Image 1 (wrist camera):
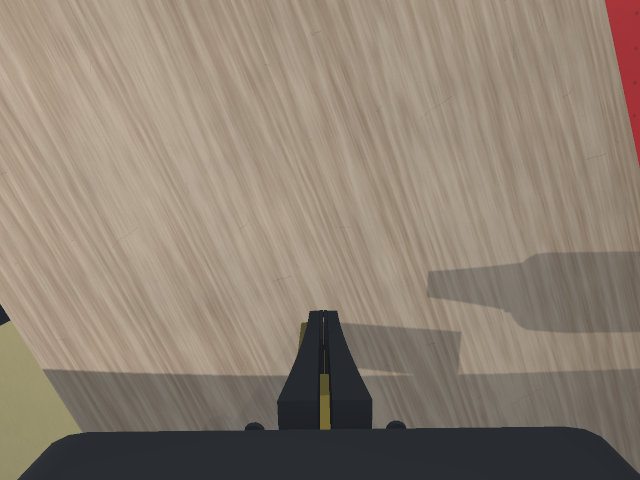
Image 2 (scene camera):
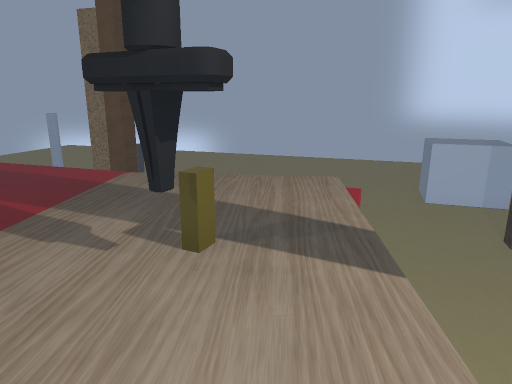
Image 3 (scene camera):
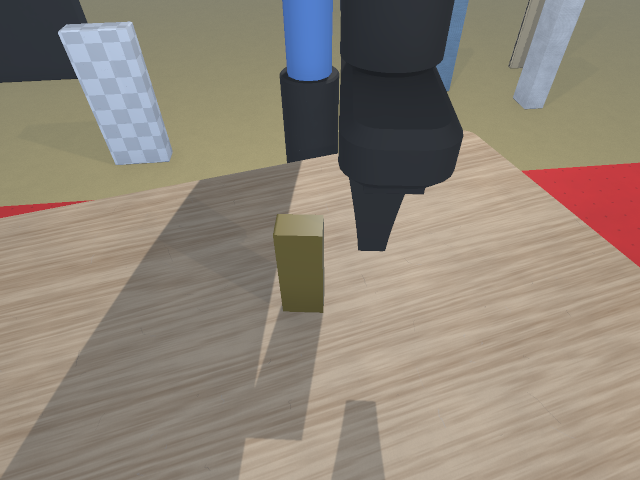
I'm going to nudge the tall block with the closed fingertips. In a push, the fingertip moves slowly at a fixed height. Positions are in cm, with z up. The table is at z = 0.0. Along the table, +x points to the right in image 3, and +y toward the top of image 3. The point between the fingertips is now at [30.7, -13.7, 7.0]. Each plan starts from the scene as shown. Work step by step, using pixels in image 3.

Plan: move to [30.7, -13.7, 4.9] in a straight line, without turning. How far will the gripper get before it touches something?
Path of the gripper's tip: [370, 244] to [368, 265]
Height above the table: 7.0 cm to 4.9 cm
Nothing is in the way.
Answer: All the way

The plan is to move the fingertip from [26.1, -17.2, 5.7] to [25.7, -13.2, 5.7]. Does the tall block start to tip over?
Center of mass: [301, 266]
Path: [297, 301] to [294, 253]
The push is 5.7 cm up, and the edge of the base is 1.0 cm past the center of mass.
Tipping takes table friction over about 0.2, and most tables have more.
Answer: Yes

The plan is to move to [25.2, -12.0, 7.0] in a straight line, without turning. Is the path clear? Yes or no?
Path of the gripper's tip: [370, 244] to [287, 228]
Height above the table: 7.0 cm to 7.0 cm
After 2.2 cm, a finger hits the tall block at [323, 221].
Answer: No
